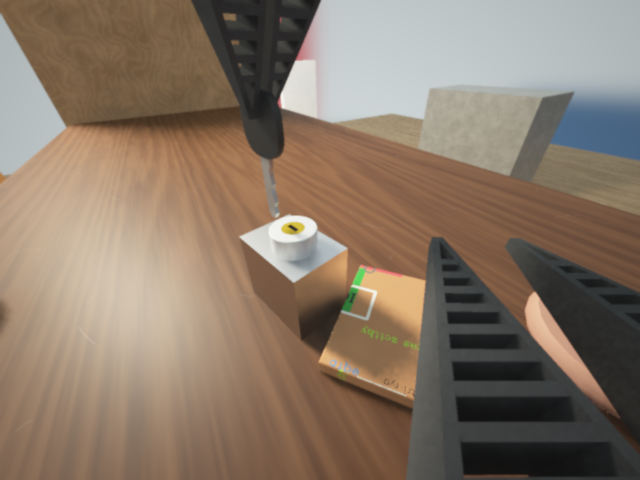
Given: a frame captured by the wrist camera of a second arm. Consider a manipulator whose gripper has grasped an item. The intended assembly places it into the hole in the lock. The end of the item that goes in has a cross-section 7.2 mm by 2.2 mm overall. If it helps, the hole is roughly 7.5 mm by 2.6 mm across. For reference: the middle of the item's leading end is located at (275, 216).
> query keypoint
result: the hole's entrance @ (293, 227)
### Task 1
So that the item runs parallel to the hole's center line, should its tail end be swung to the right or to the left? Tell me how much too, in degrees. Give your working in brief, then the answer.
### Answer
Lower end at (275, 216)
30 mm back along its center line: (266, 160)
If it were straight, that would be at (266, 160)
The difference has a component of 0.0 px to the left
At about 2.18 px/mm, that's 0.0 / 2.18 = 0.0 mm
Its tail end leans asin(0.0 / 30) = 0° that way
Answer: 0°
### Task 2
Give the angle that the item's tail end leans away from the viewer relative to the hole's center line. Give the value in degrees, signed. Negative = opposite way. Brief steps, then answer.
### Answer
Lower end at (275, 216)
30 mm back along its center line: (266, 160)
If it were straight, that would be at (266, 160)
The difference has a component of 0.0 px away from the viewer
At about 0.68 px/mm, that's 0.0 / 0.68 = 0.0 mm
Its tail end leans asin(0.0 / 30) = 0° that way
Answer: 0
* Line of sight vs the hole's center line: 57°
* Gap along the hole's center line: 6.4 mm
